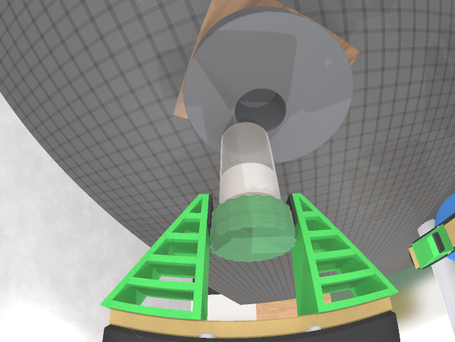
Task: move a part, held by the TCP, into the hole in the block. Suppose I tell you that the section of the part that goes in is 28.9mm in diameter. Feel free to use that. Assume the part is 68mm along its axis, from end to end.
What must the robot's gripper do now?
Move the part 11.7 mm right and 18.1 mm toward the camera. Then push it straight in.
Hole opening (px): (260, 111)
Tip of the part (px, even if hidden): (244, 140)
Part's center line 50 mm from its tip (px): (250, 210)
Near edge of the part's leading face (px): (241, 123)
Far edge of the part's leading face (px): (247, 156)
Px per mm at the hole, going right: 1.8
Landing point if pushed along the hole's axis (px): (244, 139)
